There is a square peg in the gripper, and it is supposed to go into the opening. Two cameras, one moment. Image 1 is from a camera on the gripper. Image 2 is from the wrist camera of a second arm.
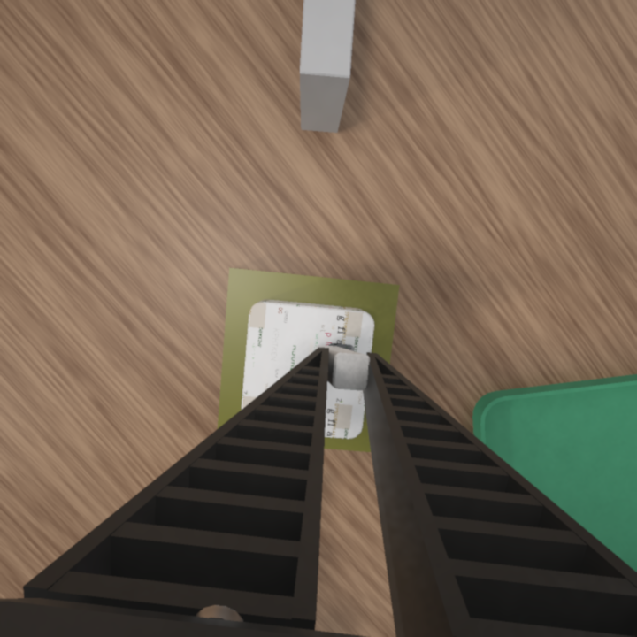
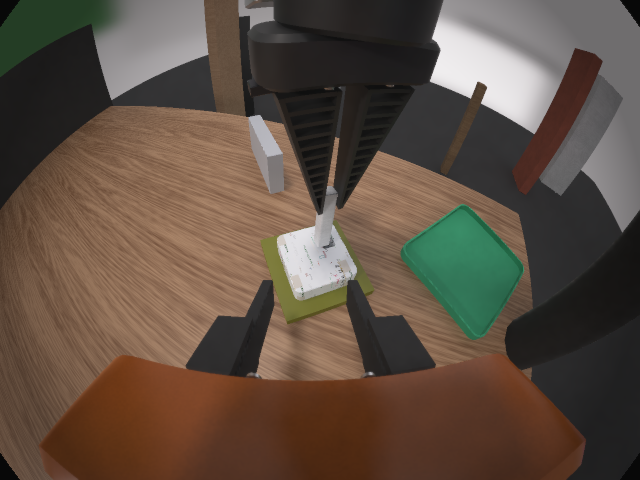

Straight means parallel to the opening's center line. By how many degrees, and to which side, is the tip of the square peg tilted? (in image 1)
5° to the left
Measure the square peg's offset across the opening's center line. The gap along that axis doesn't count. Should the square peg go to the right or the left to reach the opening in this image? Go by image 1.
The right
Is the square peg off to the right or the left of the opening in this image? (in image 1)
The left
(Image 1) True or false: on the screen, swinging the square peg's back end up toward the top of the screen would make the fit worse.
True
